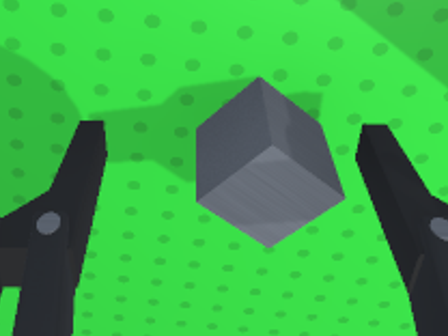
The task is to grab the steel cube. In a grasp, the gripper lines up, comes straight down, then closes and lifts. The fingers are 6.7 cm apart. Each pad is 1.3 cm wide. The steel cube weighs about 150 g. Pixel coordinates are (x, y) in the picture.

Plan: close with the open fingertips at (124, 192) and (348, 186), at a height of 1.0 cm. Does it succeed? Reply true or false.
false
